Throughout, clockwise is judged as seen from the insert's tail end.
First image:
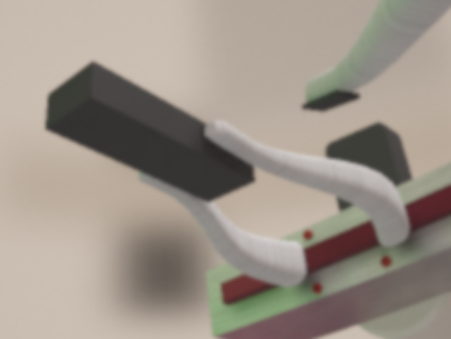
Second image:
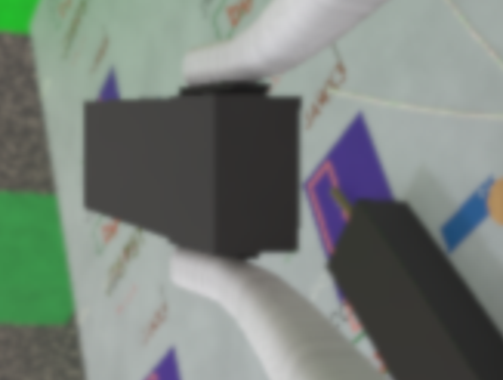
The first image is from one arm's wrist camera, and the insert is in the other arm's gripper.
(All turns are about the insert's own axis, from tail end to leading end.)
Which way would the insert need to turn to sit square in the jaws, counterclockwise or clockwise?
Clockwise
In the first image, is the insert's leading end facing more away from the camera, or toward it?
Toward
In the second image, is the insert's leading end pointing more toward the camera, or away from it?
Away
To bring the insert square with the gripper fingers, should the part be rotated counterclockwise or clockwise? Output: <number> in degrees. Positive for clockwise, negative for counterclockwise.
4
